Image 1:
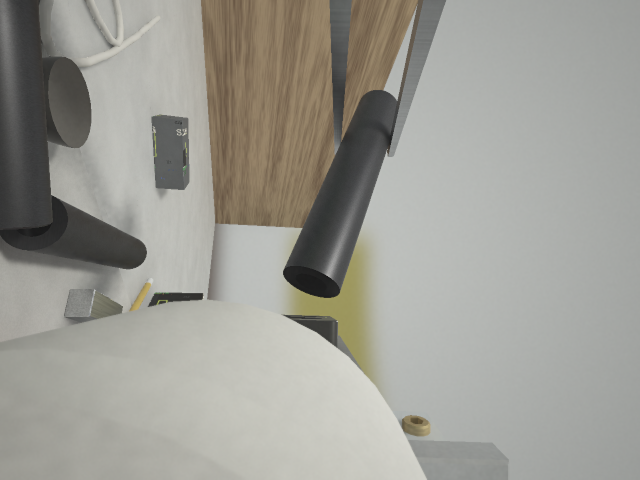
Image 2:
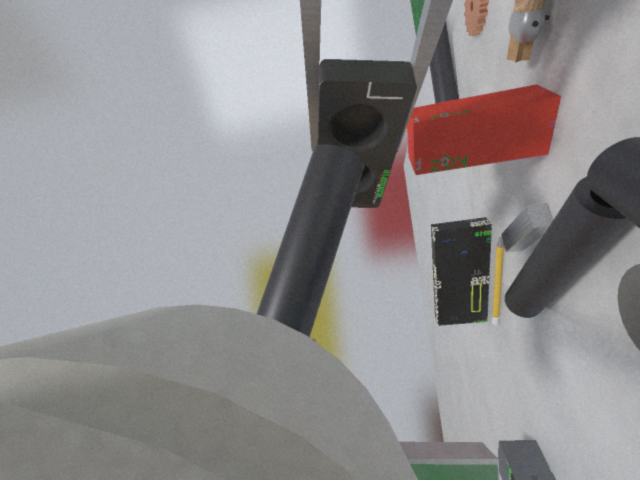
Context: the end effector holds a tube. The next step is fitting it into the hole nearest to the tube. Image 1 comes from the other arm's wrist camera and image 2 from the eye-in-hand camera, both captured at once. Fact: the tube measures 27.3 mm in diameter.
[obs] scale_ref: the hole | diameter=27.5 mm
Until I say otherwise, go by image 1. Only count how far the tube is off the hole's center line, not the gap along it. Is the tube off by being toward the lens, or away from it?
Away from the lens, 4.6 mm.
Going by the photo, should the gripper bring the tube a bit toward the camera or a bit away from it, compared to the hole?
A bit toward the camera, 4.6 mm.
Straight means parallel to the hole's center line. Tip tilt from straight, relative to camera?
20° toward the camera.
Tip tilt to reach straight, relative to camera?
20° away from the camera.
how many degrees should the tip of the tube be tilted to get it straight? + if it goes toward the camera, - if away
-20°
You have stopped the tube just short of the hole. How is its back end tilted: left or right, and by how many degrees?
Right, 18°
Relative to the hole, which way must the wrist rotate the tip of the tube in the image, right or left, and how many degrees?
Right, 18 degrees
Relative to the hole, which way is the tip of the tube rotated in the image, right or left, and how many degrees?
Left, 18 degrees
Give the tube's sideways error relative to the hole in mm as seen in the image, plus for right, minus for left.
+10.1 mm
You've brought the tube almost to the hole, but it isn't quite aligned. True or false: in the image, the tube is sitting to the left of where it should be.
False
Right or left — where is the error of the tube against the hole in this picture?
Right
